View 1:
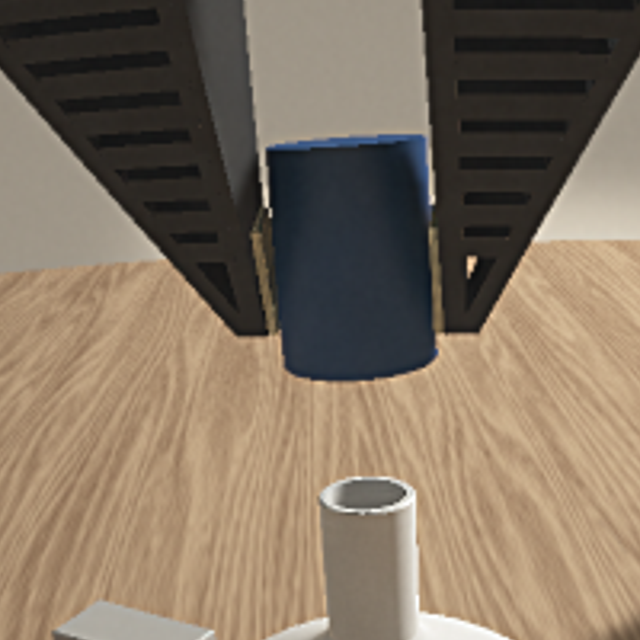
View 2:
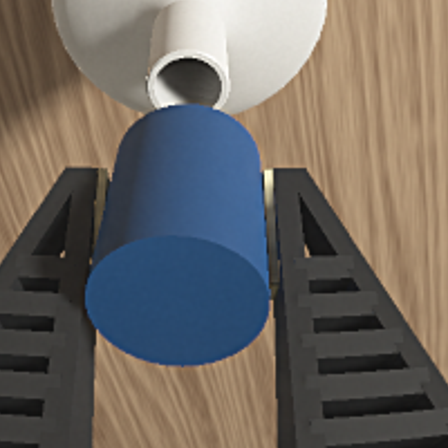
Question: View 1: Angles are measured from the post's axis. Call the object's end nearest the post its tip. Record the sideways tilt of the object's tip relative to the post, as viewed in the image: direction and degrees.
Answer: Right, 2°
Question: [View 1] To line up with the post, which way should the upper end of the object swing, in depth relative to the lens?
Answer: Toward the lens
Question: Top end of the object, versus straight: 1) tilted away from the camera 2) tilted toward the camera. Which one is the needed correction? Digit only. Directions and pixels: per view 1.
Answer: 2
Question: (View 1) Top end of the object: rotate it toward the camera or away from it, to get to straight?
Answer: Toward
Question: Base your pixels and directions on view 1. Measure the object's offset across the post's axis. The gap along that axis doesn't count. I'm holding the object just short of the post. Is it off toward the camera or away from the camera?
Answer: It's off toward the camera.
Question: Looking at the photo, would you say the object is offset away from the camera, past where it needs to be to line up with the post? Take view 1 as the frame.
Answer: No
